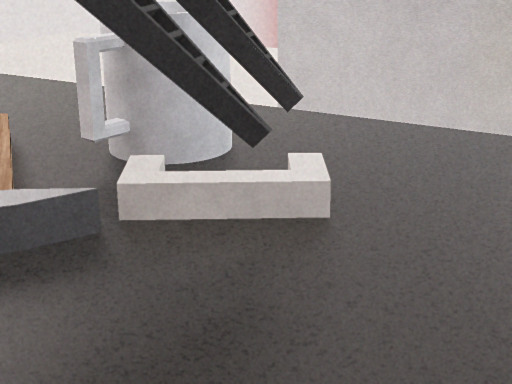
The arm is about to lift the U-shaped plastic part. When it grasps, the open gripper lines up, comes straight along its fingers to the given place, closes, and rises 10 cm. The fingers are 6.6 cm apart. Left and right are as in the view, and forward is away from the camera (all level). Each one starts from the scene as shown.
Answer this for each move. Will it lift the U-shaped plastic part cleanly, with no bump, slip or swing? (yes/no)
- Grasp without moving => no
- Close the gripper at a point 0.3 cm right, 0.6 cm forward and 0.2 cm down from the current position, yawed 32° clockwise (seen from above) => no
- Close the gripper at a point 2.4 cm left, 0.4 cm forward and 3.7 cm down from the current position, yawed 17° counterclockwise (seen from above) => yes
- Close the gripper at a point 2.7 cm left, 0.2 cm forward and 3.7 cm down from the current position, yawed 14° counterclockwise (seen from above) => yes
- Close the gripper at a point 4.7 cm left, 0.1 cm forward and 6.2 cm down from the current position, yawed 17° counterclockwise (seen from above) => no
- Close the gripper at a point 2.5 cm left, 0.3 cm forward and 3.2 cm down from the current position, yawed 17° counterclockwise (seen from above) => yes
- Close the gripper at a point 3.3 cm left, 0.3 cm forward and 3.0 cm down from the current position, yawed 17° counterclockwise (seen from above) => yes
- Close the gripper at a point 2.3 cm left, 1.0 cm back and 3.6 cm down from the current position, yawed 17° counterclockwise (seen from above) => yes
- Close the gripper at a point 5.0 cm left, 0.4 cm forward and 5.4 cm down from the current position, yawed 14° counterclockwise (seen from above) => no
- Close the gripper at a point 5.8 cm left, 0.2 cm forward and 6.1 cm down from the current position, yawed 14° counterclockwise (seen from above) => no
